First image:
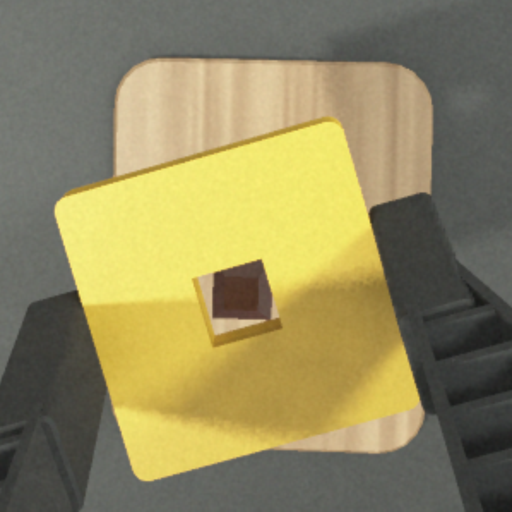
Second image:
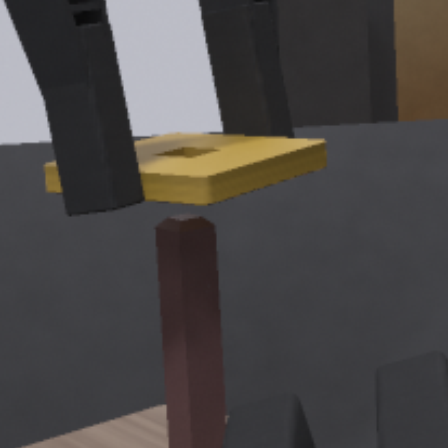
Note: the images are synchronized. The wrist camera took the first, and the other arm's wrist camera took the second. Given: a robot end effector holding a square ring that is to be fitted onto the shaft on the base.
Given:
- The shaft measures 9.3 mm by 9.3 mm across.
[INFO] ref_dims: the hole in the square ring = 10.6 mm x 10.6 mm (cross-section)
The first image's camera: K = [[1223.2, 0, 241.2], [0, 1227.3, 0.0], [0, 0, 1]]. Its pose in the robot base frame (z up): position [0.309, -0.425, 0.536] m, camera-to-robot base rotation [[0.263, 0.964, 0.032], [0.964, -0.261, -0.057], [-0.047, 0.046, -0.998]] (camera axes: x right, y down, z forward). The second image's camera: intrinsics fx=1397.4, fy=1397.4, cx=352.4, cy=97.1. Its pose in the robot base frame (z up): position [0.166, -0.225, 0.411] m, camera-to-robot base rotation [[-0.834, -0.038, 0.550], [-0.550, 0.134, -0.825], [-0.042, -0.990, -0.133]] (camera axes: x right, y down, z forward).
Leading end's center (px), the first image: (238, 291)
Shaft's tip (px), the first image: (241, 293)
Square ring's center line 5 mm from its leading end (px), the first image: (237, 301)
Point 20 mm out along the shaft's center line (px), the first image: (234, 334)
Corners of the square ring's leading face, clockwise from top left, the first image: (58, 192), (337, 112), (419, 391), (142, 467)
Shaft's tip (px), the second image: (184, 216)
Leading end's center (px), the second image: (189, 178)
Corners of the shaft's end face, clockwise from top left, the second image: (167, 217), (188, 213), (201, 216), (181, 220)
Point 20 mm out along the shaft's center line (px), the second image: (179, 124)
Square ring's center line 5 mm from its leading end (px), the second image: (188, 155)
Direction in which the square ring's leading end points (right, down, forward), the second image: [0.05, 0.99, 0.13]
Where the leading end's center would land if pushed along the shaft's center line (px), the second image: (191, 218)
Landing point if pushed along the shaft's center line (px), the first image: (241, 276)
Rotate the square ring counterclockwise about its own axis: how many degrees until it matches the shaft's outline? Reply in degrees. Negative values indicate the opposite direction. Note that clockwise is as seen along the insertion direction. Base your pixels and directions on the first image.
-17
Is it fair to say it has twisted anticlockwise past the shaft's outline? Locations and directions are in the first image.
Yes
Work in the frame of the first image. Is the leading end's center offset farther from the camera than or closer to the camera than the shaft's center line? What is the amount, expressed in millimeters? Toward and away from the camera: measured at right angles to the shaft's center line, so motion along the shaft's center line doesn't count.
Closer, 2.7 mm
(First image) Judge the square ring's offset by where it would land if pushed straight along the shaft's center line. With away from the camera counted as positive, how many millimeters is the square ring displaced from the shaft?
-2.7 mm
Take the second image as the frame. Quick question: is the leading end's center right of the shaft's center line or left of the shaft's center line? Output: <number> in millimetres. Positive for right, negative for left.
1.5
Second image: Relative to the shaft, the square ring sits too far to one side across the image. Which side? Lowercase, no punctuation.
right
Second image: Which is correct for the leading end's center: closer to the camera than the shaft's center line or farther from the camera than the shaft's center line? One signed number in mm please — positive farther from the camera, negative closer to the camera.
-2.3
